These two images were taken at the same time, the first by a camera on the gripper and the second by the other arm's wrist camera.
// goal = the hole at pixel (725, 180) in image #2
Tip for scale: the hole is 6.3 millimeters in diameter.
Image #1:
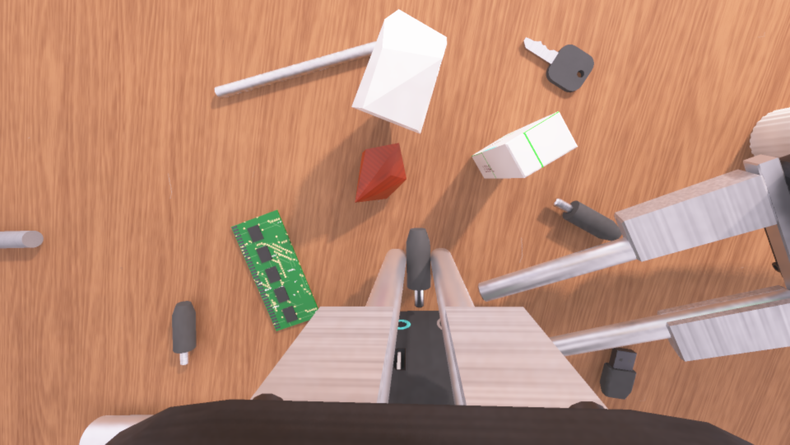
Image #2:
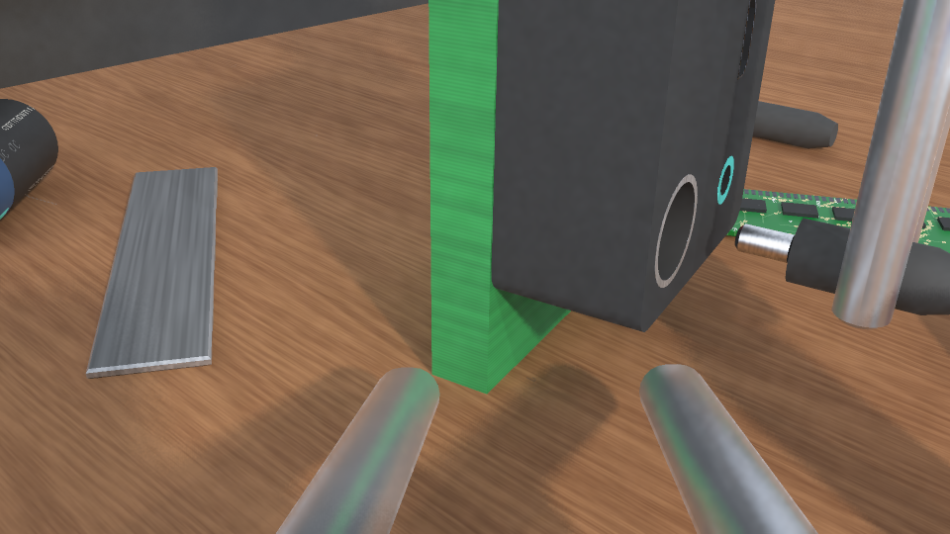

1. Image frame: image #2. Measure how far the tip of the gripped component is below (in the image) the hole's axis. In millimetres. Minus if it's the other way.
10
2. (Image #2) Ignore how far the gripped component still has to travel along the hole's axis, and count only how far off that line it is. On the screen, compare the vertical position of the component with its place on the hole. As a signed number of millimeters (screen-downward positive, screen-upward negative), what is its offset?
+10 mm
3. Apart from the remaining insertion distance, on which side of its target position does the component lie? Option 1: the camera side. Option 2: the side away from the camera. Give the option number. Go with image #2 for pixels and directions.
1
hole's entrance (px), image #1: (400, 324)
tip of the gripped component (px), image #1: (419, 306)
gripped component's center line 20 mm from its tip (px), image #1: (418, 269)
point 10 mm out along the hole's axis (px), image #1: (400, 305)
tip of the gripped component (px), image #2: (738, 236)
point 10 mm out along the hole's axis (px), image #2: (775, 190)
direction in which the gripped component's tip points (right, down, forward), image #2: [-0.86, -0.25, 0.45]
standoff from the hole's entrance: 7 mm
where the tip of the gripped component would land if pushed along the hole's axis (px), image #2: (705, 228)
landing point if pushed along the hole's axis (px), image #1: (419, 317)
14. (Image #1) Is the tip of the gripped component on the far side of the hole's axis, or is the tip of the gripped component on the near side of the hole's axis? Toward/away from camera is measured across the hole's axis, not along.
far side
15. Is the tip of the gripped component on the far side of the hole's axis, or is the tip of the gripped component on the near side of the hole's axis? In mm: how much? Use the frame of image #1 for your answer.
7 mm to the far side
